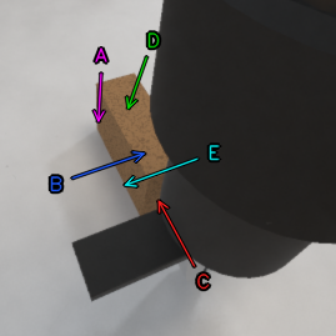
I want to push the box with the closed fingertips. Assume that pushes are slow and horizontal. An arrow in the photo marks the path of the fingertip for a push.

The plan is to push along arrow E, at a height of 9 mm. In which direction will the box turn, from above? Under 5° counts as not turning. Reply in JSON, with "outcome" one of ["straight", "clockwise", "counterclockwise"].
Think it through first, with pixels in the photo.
The push goes from (197, 158) to (125, 184).
In the photo, it goes mostly left.
The center of mass is at (137, 143). Projected to the push's height, it's at (136, 156).
The push's line passes below the center of mass.
Pushing left, below the center of mass, turns it clockwise.
Answer: {"outcome": "clockwise"}
